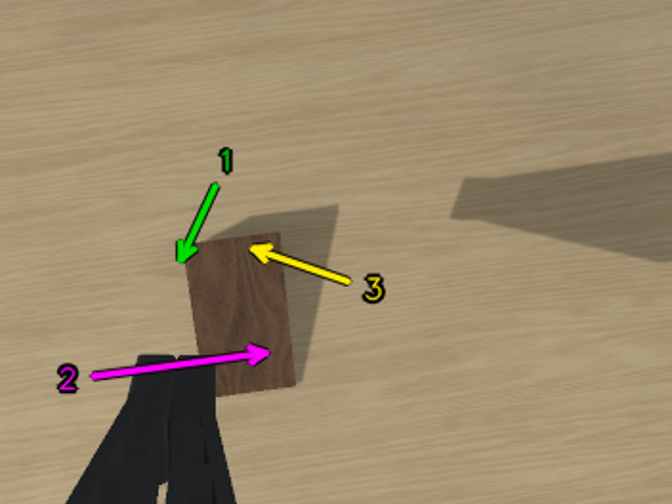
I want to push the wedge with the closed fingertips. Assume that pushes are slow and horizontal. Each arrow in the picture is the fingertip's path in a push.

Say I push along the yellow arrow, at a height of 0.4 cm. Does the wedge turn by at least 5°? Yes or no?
Yes

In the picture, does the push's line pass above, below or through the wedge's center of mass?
Above it

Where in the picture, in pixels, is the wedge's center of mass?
[237, 296]

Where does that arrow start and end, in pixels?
From [347, 281] to [253, 248]
